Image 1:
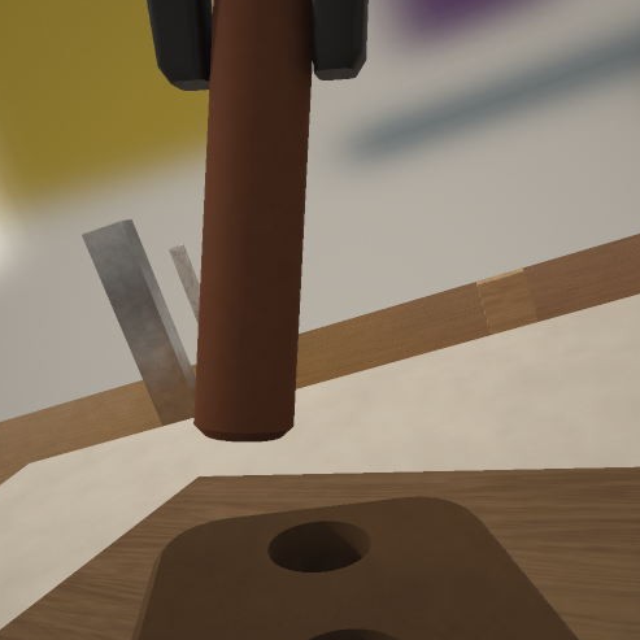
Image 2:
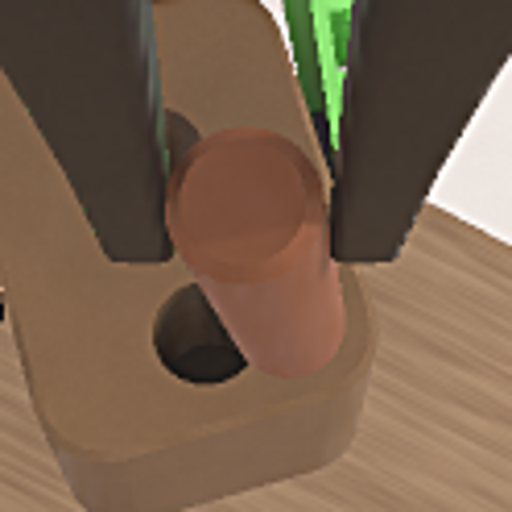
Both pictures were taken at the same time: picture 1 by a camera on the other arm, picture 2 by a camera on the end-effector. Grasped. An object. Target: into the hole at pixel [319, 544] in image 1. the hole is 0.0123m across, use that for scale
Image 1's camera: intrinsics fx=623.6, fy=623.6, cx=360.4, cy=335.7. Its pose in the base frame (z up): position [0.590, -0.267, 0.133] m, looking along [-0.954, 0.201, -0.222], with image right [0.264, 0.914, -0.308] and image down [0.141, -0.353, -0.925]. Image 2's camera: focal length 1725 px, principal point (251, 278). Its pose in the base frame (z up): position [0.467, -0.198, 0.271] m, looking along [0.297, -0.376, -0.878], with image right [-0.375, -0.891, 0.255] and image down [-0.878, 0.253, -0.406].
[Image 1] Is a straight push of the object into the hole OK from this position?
Not yet. Swing the object's rear end 7° left and 7° closer to the camera, pivoting on its tip. Move the object 8 mm right and 5 mm closer to the camera. Then guide it straight in.

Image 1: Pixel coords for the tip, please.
(243, 434)

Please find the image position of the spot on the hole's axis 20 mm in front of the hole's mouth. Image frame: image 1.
(309, 380)

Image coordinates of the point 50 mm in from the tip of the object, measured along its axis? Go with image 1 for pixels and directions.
(264, 18)

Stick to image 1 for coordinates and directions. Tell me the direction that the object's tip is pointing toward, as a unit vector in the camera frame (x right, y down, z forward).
[-0.05, 1.00, 0.03]

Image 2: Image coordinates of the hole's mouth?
(206, 332)

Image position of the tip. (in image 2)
(289, 323)

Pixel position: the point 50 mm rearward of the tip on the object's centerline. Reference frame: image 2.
(250, 222)

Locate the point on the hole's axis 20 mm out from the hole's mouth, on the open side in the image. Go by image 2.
(201, 274)

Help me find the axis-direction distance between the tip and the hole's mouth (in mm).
13 mm

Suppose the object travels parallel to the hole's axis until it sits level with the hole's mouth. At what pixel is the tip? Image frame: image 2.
(287, 357)

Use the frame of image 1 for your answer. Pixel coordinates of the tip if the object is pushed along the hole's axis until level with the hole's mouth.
(251, 532)

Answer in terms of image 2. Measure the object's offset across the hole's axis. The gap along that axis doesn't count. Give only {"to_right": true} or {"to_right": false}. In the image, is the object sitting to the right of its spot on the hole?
{"to_right": true}

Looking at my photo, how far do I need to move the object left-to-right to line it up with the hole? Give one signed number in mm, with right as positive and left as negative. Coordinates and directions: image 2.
-9 mm
